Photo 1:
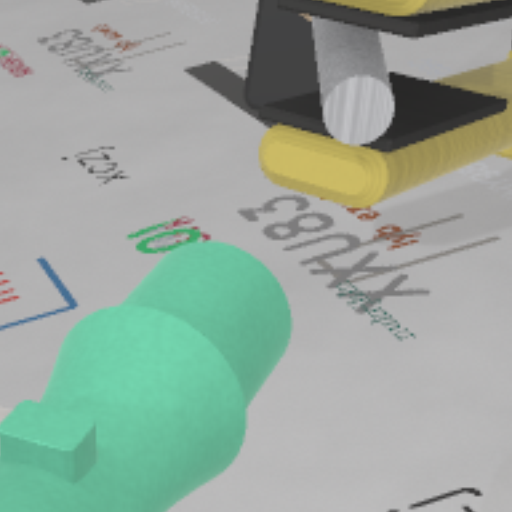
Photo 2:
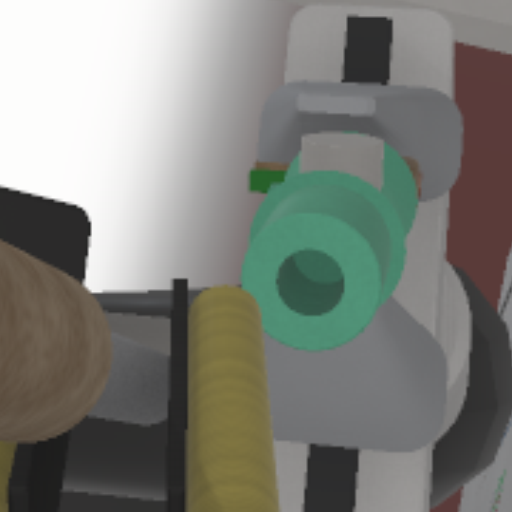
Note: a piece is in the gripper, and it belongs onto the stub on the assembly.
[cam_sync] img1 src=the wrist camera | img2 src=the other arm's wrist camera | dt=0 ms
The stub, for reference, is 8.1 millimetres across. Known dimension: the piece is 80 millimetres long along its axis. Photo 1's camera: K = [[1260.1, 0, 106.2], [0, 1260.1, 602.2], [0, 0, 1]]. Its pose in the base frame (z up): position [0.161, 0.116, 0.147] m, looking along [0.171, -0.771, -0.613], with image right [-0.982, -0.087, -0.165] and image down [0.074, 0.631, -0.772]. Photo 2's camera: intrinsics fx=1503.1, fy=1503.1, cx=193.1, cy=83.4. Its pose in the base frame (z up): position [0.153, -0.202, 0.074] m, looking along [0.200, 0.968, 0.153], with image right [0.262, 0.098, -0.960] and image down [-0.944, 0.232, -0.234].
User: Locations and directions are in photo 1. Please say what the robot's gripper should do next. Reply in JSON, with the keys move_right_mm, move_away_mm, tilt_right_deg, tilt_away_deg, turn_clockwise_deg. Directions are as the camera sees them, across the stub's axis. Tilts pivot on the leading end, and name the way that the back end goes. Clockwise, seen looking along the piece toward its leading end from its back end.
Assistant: {"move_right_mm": 17.3, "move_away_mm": -12.2, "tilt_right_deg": 21, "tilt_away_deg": 4, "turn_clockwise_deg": 0}
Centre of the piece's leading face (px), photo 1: (218, 312)
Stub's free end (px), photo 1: (358, 111)
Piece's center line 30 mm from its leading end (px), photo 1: (103, 457)
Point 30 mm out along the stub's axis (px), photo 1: (380, 233)
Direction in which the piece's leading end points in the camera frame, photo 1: [0.43, -0.62, 0.66]
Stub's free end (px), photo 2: (147, 386)
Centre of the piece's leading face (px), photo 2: (310, 282)
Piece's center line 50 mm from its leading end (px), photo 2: (347, 203)
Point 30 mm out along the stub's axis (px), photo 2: (193, 400)
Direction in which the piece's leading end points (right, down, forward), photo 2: [-0.19, 0.12, -0.97]
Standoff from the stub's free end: 21.0 mm
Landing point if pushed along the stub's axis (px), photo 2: (292, 259)
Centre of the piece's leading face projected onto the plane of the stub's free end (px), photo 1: (220, 225)
